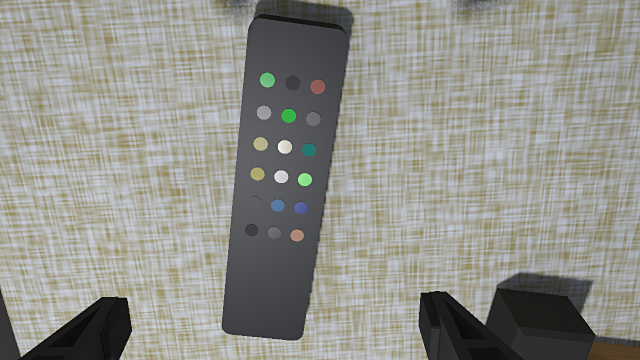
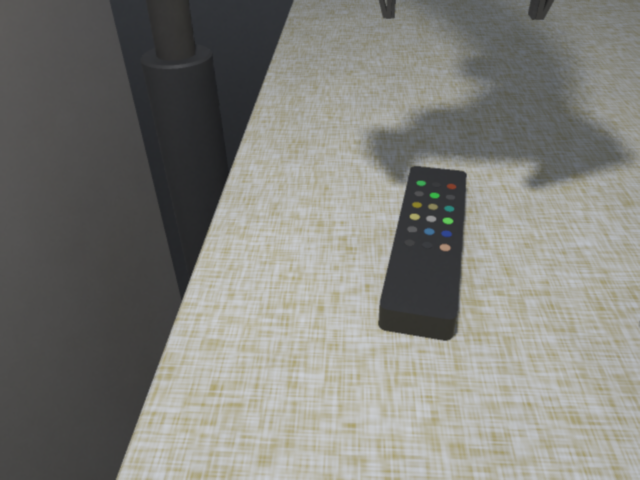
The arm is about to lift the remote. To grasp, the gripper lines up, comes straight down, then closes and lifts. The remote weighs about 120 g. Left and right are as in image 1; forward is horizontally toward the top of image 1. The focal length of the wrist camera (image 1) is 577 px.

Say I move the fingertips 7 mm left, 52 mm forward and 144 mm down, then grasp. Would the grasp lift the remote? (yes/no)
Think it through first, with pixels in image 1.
Open fingertips: [188, 39] and [356, 38]
Their height above the table: 12 mm
Way in: clear.
The fingers overlap it by 7 mm from their tips.
Width at the pads: 46 mm
Once gripped, the pads press on it head-on.
Weight: about 120 g
Center of mass: [279, 190], 80 mm horizontally from the middle of where it's gripped
The pads can hold that.
Answer: yes
